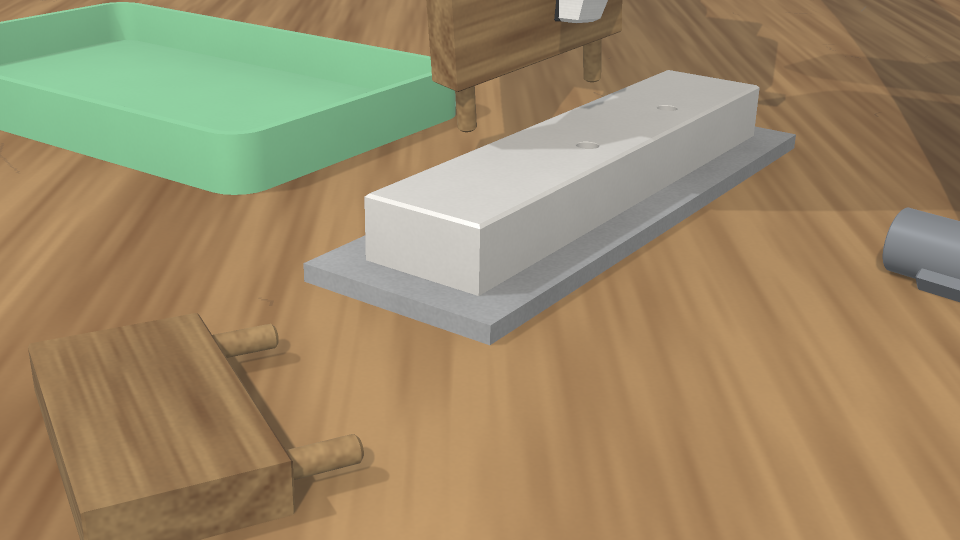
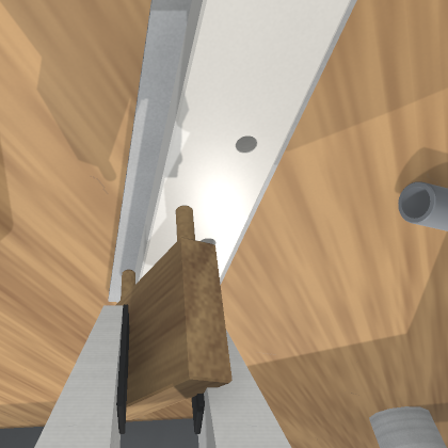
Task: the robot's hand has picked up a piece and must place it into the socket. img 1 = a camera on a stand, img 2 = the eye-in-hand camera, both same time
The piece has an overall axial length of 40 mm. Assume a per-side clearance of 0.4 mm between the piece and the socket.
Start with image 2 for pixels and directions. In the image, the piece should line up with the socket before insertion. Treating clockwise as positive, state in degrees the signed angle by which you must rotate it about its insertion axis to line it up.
-15°

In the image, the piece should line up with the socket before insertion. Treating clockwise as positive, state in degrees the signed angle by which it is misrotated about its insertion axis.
+15°

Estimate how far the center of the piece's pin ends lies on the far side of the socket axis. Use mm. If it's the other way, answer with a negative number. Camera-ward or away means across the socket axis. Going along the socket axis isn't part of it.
9.9

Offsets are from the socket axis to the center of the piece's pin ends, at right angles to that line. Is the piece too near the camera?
No

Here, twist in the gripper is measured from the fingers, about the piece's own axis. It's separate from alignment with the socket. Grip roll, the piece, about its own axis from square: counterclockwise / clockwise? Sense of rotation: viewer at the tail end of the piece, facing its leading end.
Clockwise

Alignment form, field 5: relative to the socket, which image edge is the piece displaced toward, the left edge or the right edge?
Left edge

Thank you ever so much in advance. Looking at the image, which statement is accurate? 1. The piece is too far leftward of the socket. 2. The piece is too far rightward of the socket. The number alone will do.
1

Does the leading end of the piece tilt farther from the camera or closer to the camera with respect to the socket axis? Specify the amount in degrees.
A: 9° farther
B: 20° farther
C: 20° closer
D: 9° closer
D

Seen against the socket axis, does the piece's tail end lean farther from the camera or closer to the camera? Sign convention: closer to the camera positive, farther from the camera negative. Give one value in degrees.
-9

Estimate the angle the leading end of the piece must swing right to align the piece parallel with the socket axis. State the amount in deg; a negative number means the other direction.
-1
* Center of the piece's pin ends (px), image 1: (532,103)
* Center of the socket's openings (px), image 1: (629,125)
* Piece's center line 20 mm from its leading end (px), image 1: (530,21)
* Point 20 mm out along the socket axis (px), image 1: (635,42)
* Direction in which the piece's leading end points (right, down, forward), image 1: [0.05, 0.85, 0.52]
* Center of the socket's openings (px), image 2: (224,200)
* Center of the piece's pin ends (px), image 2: (153,244)
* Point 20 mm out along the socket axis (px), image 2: (237,259)
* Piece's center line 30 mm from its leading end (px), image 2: (153,356)
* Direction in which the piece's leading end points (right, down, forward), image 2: [0.00, -0.75, 0.66]
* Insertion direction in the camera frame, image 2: [0.00, -0.64, 0.77]
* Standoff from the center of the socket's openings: 5.5 mm
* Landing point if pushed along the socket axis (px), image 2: (152,229)
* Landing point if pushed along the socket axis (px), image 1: (531,126)
